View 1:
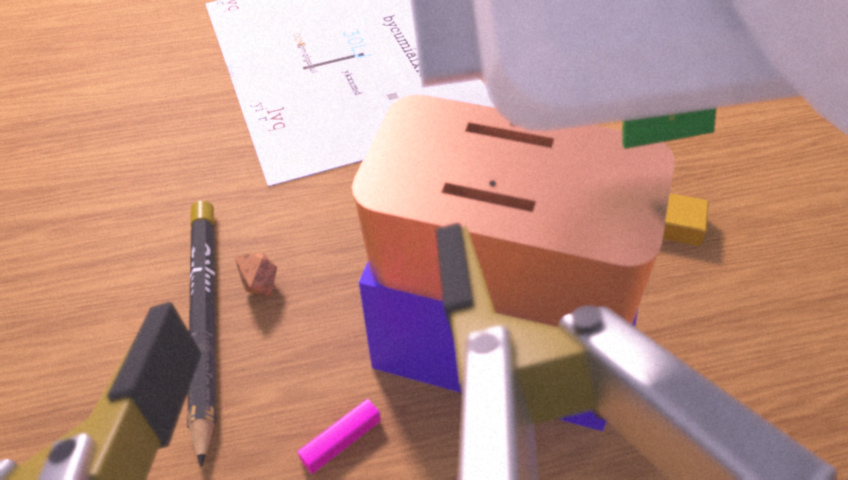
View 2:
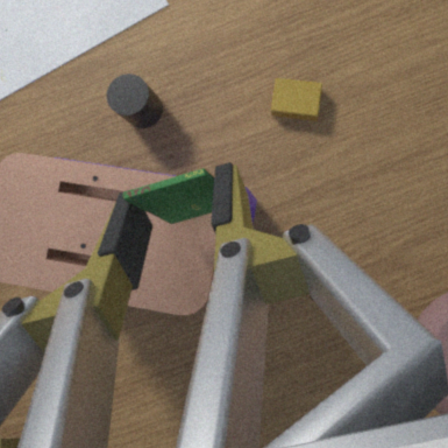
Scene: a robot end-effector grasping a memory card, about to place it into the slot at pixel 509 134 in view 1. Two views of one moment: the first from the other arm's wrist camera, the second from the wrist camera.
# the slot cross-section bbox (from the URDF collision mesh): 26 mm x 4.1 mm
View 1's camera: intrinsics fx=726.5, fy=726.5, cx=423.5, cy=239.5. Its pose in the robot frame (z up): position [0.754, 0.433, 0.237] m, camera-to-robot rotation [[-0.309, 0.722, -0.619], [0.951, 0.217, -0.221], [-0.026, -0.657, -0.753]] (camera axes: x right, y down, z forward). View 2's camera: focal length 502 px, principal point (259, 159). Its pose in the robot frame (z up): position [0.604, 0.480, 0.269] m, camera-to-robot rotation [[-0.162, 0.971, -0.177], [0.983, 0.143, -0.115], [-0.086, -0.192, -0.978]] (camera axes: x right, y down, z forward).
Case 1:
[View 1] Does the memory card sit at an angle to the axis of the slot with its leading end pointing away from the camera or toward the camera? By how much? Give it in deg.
toward, 14 deg

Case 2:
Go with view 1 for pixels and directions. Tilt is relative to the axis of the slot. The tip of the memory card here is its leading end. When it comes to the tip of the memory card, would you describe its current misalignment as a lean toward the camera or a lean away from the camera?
Toward
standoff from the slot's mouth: 9.9 mm

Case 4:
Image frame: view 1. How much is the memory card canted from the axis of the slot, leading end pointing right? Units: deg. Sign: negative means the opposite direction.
10
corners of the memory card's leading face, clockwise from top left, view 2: (170, 218), (238, 199), (240, 205), (171, 224)
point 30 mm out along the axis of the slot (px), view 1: (513, 54)

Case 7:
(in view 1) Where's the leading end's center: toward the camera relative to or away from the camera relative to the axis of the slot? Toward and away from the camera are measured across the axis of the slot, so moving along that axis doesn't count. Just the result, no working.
toward

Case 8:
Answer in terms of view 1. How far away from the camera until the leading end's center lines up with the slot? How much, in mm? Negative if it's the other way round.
2.7
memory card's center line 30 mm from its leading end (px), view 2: (166, 185)
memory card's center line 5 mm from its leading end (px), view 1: (668, 123)
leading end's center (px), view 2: (204, 212)
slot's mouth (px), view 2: (93, 192)
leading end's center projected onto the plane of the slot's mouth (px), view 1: (660, 164)
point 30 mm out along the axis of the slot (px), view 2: (49, 189)
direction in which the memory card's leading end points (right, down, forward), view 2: [0.25, 0.33, 0.91]
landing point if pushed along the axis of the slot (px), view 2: (211, 211)
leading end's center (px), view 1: (667, 139)

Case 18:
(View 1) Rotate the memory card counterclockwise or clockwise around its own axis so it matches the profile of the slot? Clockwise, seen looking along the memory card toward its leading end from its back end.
clockwise

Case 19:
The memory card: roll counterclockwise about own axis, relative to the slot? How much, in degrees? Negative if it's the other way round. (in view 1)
23
